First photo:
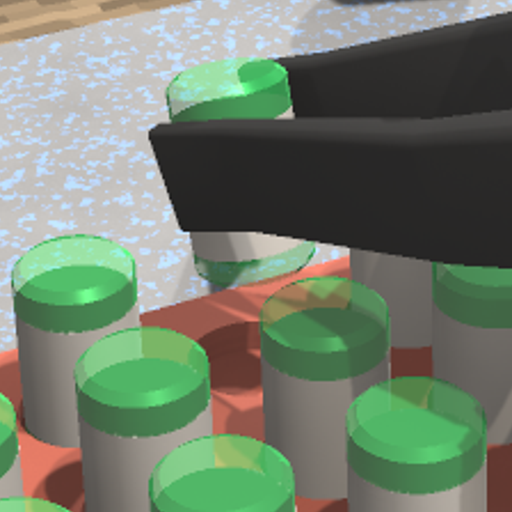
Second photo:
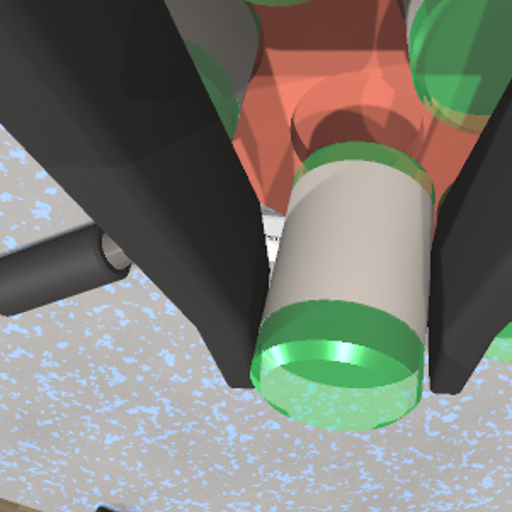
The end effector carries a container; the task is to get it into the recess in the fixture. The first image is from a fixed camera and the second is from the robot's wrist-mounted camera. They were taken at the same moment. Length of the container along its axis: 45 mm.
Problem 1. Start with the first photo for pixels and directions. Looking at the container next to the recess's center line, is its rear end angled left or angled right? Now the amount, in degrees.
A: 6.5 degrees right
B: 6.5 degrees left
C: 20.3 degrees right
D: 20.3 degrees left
B
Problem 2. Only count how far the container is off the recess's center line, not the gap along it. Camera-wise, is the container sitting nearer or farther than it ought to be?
nearer
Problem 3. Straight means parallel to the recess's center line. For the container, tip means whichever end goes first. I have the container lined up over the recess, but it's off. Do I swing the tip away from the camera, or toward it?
Away from the camera.
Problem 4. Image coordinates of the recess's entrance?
(251, 357)
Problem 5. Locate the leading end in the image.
(257, 267)
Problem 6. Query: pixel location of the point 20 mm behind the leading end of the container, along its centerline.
(242, 181)
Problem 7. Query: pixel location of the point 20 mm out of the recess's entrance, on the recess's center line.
(248, 282)
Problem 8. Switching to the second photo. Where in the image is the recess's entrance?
(357, 133)
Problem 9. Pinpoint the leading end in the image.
(365, 185)
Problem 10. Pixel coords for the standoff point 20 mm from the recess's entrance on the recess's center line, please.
(356, 184)
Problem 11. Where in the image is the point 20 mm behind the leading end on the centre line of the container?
(353, 269)
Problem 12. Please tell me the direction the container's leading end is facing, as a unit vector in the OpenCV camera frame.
[0.12, -0.77, 0.63]
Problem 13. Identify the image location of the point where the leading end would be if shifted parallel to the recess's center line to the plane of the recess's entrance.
(365, 117)
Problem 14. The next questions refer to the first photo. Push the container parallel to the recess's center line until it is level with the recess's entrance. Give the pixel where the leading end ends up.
(261, 366)
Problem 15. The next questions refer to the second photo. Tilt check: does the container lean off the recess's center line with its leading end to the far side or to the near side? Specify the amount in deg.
12.2 degrees to the near side
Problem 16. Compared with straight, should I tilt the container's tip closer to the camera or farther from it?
Farther from the camera.
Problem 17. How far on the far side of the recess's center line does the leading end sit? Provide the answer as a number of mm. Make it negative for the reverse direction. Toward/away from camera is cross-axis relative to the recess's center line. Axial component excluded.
-3.9
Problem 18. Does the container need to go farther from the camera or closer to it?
Farther from the camera, by 3.9 mm.
